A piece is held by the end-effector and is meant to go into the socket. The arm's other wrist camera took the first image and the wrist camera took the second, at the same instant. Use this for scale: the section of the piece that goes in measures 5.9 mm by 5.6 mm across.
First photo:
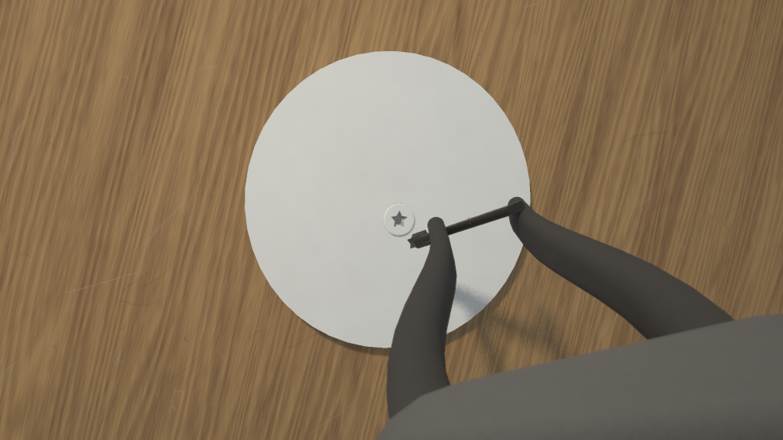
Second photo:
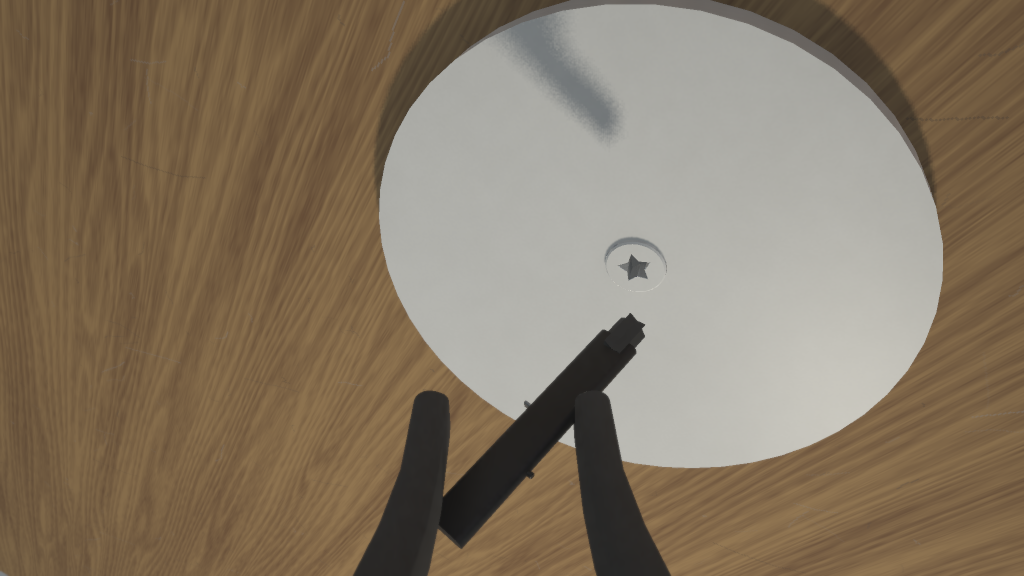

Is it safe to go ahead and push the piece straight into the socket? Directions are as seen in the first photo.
Not yet. Tilt the piece's rear end 22.0 degrees toward the bottom of the picture and 14.6 degrees to the near side, pivoting on its tip. Move the piece 7.2 mm toward the top of the picture. Then guide it straight in.
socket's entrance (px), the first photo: (399,219)
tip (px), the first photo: (413,242)
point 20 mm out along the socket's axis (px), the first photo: (414,223)
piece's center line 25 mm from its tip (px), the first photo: (456,227)
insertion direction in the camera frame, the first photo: [-0.27, -0.07, 0.96]
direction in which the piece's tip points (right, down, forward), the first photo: [-0.56, 0.23, 0.79]
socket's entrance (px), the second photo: (634,268)
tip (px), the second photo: (634,324)
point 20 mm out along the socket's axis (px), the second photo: (617,323)
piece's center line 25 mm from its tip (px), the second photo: (552,413)
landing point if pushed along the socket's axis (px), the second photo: (655,250)
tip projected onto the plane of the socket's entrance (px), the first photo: (394,235)

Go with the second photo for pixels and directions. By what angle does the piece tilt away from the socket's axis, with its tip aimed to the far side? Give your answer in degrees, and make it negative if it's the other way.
-14.7

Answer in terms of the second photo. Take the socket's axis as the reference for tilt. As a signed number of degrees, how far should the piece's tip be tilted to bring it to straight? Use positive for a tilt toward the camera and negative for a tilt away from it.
-14.7°
